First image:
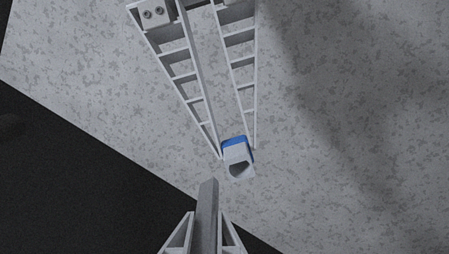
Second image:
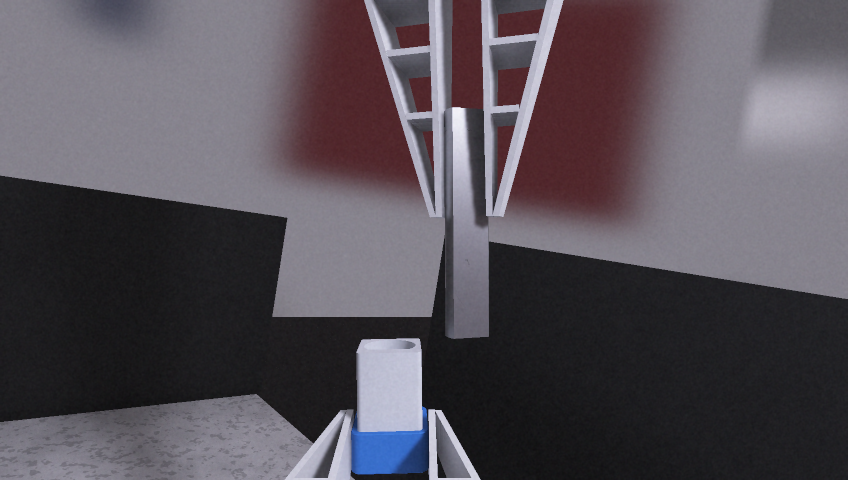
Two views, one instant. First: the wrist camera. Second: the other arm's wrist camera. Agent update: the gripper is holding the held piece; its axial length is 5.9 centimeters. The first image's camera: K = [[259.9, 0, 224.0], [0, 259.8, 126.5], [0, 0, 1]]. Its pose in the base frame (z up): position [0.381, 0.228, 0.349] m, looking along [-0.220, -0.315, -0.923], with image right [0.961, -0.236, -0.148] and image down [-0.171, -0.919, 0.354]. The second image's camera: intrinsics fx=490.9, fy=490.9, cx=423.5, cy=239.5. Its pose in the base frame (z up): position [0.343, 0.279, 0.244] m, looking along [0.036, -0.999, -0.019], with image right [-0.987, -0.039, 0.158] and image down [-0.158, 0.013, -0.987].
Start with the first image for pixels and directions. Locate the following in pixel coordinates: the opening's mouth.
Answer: (239, 168)
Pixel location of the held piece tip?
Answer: (209, 184)
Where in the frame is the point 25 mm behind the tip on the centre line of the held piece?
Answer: (207, 210)
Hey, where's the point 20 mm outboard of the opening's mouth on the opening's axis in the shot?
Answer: (242, 186)
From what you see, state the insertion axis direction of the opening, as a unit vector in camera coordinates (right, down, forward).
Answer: [-0.02, -0.32, 0.95]
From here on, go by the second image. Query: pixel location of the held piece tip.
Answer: (467, 335)
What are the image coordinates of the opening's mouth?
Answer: (389, 345)
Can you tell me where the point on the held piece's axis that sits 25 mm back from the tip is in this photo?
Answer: (466, 240)
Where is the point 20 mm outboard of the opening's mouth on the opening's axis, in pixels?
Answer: (388, 267)
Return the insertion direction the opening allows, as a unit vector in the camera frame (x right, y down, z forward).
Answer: [0.01, 1.00, 0.01]
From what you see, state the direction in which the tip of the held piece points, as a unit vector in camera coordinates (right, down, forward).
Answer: [0.01, 1.00, 0.01]
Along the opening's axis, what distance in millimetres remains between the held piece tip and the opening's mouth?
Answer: 1.4 mm
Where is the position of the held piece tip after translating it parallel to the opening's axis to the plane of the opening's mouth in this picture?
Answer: (467, 340)
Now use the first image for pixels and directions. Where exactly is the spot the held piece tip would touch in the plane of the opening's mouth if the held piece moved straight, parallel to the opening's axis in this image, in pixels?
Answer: (209, 183)
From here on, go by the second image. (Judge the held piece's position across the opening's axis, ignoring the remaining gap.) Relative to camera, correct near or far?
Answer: Near
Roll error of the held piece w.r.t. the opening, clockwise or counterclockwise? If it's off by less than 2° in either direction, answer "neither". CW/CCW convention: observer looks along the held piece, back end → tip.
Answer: Counterclockwise
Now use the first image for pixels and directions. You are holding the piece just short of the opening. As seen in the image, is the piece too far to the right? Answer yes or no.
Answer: No
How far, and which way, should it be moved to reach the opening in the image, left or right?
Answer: 18.4 mm right
